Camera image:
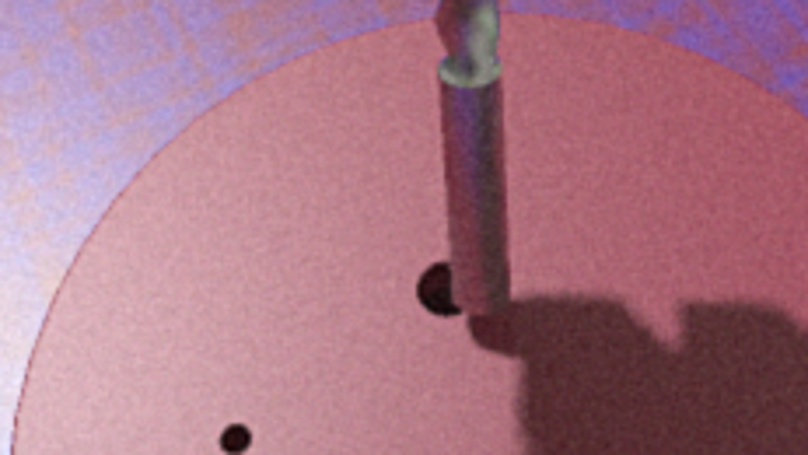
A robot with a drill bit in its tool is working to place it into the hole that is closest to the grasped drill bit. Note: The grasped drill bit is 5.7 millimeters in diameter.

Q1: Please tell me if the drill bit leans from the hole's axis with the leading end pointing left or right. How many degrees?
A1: 1° right
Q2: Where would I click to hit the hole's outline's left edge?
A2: (416, 290)
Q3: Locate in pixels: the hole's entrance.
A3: (447, 288)
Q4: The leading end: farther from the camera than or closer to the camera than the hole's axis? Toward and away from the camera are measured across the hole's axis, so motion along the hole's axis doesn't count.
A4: Closer
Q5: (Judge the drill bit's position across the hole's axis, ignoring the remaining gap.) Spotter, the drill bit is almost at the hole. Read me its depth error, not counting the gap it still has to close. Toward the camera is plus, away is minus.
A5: +2.6 mm
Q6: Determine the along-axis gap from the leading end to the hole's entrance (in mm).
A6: 3.0
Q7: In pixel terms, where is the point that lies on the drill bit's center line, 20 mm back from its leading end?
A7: (473, 134)
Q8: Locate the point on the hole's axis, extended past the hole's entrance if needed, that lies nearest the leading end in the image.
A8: (446, 274)
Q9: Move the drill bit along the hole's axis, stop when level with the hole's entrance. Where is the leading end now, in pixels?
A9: (482, 311)
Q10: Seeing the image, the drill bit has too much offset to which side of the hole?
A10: The right
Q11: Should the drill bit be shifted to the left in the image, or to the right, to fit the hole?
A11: It should be shifted to the left.
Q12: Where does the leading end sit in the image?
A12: (481, 297)
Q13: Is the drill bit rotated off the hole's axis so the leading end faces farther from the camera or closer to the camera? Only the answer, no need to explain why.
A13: Closer
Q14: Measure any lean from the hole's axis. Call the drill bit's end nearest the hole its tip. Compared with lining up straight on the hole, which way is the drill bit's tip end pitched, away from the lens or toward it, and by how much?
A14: Toward the lens, 19°
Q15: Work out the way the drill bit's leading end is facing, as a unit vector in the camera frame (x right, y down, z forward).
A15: [0.02, 0.87, 0.49]
